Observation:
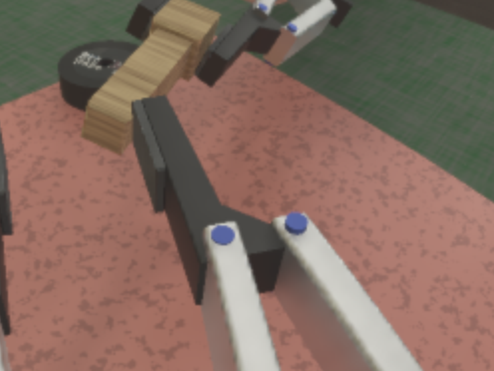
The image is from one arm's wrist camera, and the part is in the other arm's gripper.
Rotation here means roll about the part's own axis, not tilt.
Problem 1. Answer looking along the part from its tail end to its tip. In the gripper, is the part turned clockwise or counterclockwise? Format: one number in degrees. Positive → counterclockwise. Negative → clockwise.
-11
